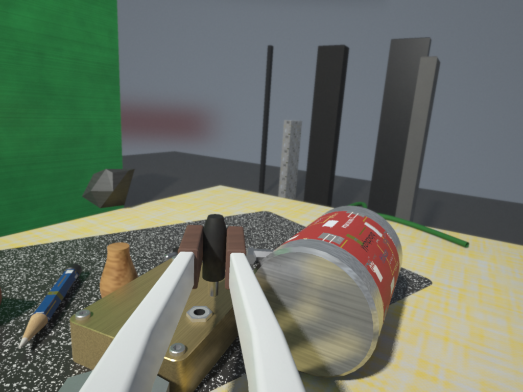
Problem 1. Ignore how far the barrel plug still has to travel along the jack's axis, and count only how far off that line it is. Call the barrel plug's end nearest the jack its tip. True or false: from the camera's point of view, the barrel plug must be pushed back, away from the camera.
False

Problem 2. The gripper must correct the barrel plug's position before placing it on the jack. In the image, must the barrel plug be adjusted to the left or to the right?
To the left
